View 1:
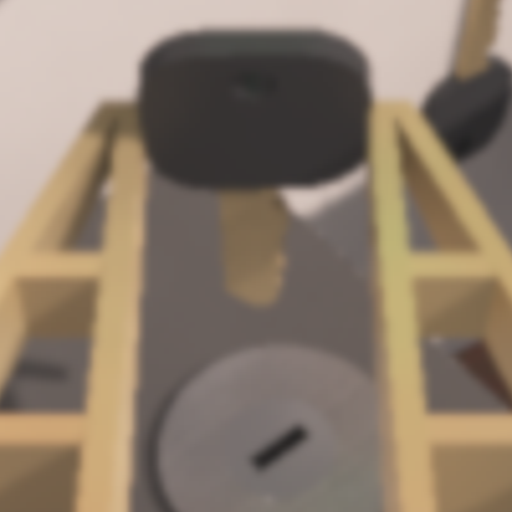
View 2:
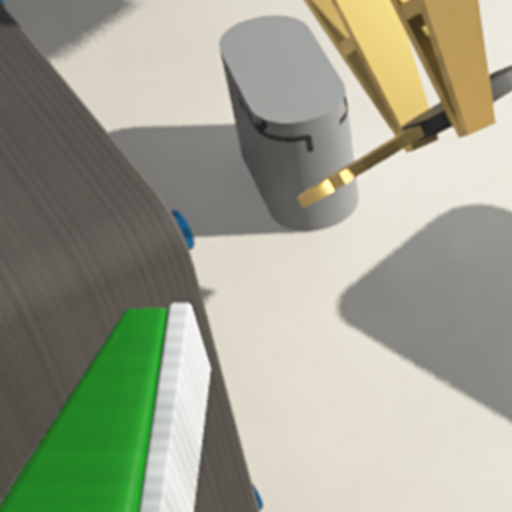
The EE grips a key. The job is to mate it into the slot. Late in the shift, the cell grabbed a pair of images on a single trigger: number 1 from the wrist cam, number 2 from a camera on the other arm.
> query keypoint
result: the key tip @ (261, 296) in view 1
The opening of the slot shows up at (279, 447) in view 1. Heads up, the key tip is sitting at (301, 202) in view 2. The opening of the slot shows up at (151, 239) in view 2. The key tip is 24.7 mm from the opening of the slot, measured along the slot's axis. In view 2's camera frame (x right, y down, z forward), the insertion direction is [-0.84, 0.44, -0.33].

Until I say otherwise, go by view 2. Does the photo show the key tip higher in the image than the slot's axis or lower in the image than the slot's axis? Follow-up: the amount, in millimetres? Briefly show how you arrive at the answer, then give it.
Tip at (301, 202), slot at (151, 239)
Gap along the axis ≈ 24.7 mm
Pushed straight in, it lands at (161, 264)
Its miss has a component of 27.3 px toward the bottom of the picture
Scale that way ≈ 6.69 px/mm
Offset = 27.3 / 6.69 = 4.1 mm
=> 4.1 mm lower
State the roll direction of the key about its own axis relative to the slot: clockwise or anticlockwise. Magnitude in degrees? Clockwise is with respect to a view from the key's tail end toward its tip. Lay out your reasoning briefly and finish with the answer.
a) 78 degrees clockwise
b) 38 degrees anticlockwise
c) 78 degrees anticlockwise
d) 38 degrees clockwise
Across its tip, its midline runs from (298, 196) to (304, 207)
Matched to the slot, that would run from (300, 197) to (302, 206)
So it's rolled about 38° clockwise
=> d
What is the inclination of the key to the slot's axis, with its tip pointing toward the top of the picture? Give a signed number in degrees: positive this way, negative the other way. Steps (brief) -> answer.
Tip at (301, 202)
30 mm back along its center line: (449, 112)
If it were straight, that would be at (456, 133)
The difference has a component of 22.2 px toward the top of the picture
At about 6.09 px/mm, that's 22.2 / 6.09 = 3.6 mm
Its tail end leans asin(3.6 / 30) = 7° that way, so its tip points toward the bottom of the picture
=> -7
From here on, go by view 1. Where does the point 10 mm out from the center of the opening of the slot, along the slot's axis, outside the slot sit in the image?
(276, 401)
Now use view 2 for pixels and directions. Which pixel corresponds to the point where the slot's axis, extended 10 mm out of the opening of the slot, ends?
(210, 213)
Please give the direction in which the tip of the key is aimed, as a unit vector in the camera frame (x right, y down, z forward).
[-0.79, 0.54, -0.27]
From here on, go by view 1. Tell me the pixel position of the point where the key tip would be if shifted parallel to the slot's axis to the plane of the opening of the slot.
(270, 417)
